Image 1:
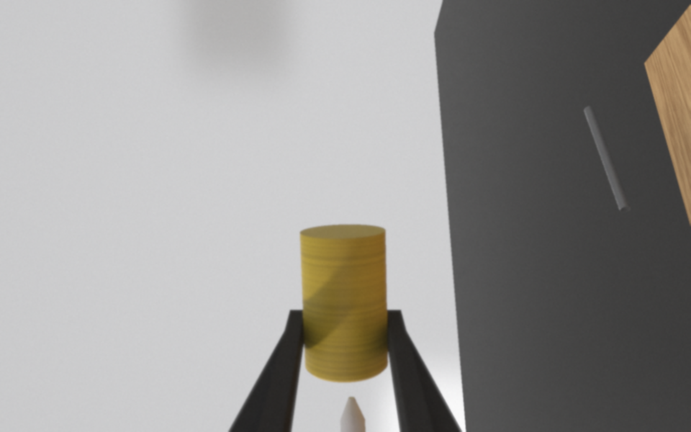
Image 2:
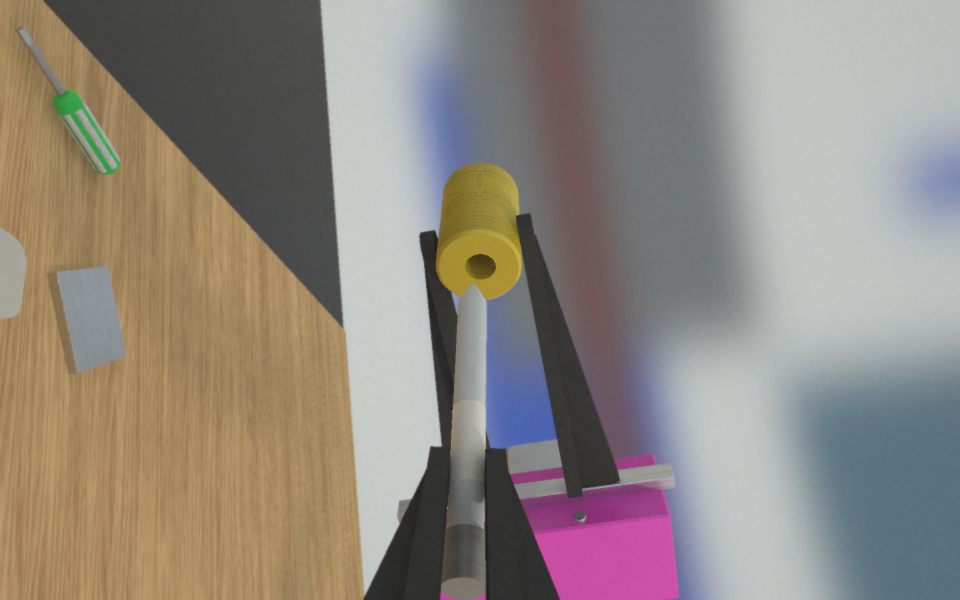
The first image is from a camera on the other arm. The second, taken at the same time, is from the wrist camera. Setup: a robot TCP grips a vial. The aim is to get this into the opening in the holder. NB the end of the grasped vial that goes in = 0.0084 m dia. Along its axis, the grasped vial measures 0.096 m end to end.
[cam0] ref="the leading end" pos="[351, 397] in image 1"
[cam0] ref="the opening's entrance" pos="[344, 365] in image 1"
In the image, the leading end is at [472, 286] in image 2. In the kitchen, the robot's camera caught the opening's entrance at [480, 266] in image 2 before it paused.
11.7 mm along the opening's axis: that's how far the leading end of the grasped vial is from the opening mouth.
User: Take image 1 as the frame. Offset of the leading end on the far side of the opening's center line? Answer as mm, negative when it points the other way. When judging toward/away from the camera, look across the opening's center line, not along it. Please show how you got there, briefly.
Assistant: Image 1: leading end at [351, 397], opening at [344, 365]
Image 2: leading end at [472, 286], opening at [480, 266]
Let g be the gap along the axis, d the offset away from image 1's camera, and s the offset to the right in image 1
s ≈ 1.9 mm
In image 1 it looks 10.4 mm out along the axis: 0.92 g - 0.39 d = 10.4
In image 2 it looks 6.1 mm out along the axis: 0.57 g - 0.8 d + 0.17 s = 6.1
Solving: g = 11.8 mm, d = 1.2 mm
So: +1.2
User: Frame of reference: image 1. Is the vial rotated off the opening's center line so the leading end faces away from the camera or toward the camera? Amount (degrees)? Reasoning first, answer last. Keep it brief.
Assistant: Leading end at [351, 397]
10 mm back along its center line: [352, 427]
If it were straight, that would be at [352, 425]
The difference has a component of 1.5 px toward the camera
At about 1.52 px/mm, that's 1.5 / 1.52 = 1.0 mm
Its back end leans asin(1.0 / 10) = 6° that way, so its leading end points away from the camera
So: 6° away
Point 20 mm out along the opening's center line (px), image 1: [346, 422]
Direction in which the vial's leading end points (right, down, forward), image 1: [-0.05, -1.00, -0.04]
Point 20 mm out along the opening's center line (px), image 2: [479, 305]
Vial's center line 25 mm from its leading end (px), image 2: [471, 346]
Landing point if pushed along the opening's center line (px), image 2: [473, 264]
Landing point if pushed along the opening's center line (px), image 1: [350, 364]
